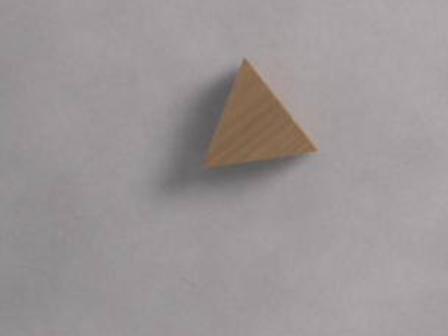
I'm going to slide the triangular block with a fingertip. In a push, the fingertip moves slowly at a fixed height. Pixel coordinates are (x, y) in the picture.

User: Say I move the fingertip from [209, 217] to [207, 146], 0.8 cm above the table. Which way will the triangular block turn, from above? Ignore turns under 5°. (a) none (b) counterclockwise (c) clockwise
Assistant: c
